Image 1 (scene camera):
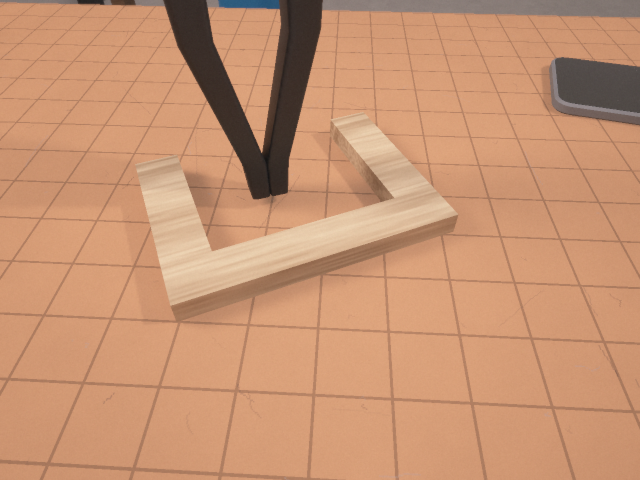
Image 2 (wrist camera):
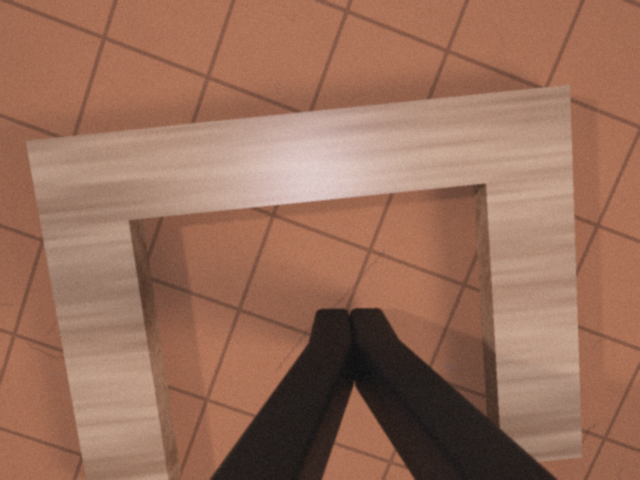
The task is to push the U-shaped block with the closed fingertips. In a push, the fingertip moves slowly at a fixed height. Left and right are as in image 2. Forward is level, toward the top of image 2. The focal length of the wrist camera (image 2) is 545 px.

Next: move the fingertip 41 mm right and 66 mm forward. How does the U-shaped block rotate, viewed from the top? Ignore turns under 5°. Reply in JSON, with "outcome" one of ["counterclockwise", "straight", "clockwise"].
{"outcome": "counterclockwise"}
